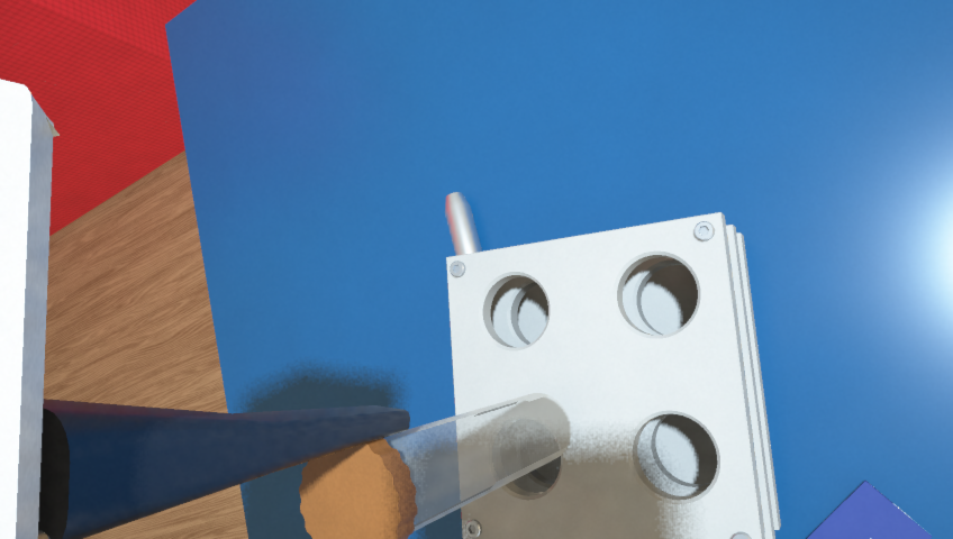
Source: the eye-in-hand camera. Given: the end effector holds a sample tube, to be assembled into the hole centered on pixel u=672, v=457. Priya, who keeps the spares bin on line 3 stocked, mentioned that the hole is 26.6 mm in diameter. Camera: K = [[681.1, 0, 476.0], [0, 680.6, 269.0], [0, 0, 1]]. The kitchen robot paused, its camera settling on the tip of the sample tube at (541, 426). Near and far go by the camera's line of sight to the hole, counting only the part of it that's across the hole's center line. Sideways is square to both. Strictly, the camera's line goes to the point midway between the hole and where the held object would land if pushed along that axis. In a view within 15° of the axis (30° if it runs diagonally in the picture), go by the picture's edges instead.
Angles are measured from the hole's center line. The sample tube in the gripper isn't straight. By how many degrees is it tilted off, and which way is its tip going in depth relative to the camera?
3°, tip toward the camera
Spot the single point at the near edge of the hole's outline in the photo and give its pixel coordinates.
(712, 443)
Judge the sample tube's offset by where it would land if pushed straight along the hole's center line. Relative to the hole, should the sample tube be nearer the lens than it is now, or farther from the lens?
Nearer
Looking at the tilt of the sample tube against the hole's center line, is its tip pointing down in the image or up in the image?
Up
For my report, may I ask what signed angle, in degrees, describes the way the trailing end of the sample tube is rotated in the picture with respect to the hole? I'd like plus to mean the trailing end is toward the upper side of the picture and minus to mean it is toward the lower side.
-3°
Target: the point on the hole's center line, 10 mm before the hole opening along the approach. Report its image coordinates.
(665, 461)
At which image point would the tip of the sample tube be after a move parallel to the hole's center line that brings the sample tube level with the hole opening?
(550, 424)
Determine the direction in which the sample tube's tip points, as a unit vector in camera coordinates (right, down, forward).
[0.51, 0.03, 0.86]
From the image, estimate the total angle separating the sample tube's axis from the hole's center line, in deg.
5
